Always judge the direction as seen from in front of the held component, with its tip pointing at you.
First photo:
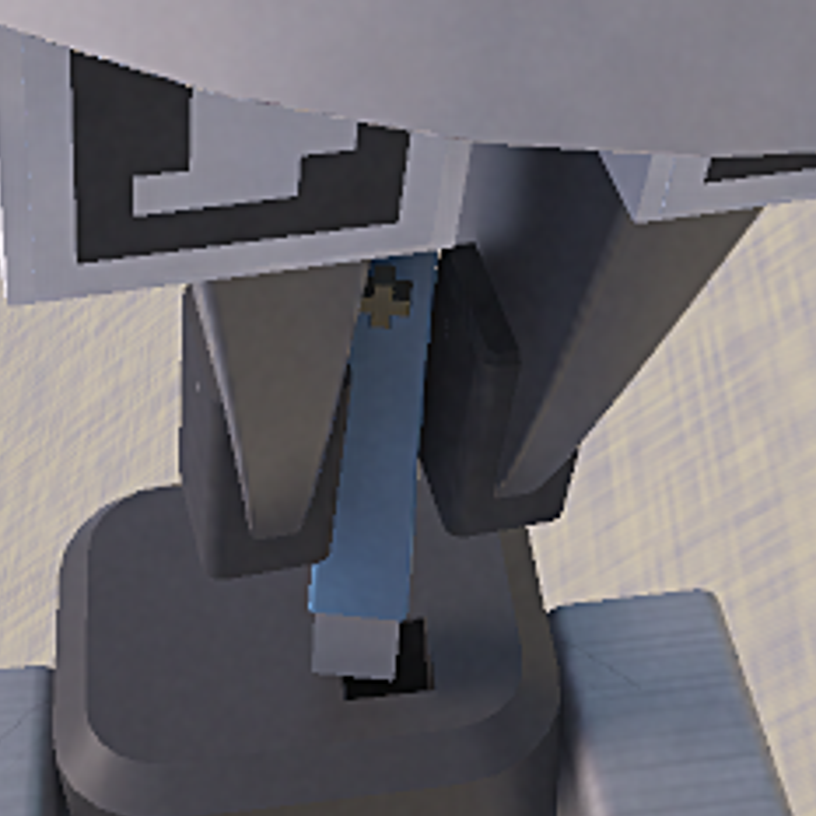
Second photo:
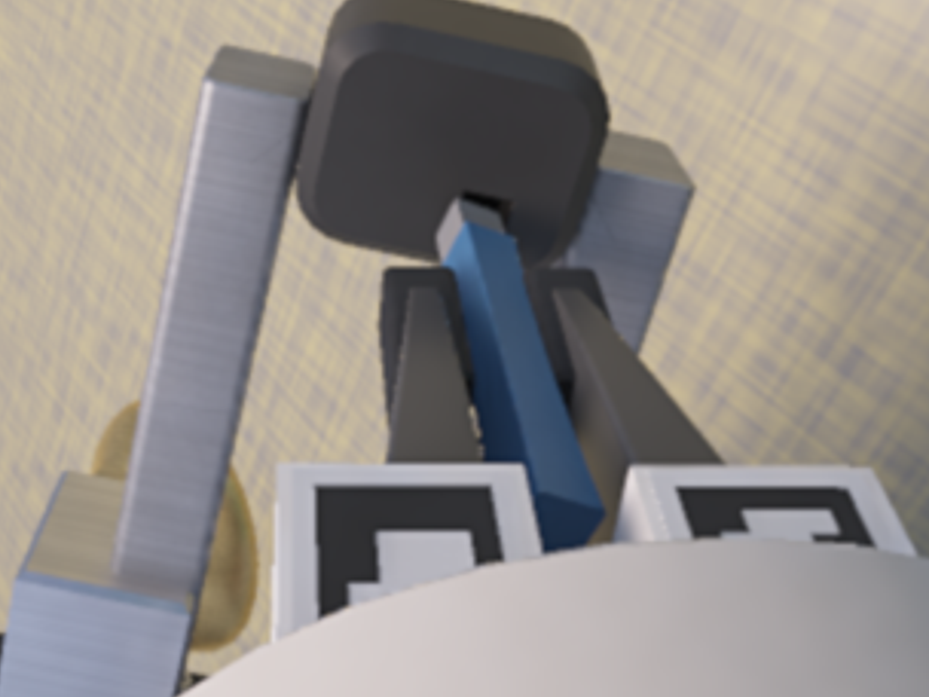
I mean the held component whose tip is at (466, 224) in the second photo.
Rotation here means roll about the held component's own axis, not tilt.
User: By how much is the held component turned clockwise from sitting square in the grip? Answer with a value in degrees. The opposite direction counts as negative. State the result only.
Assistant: -20
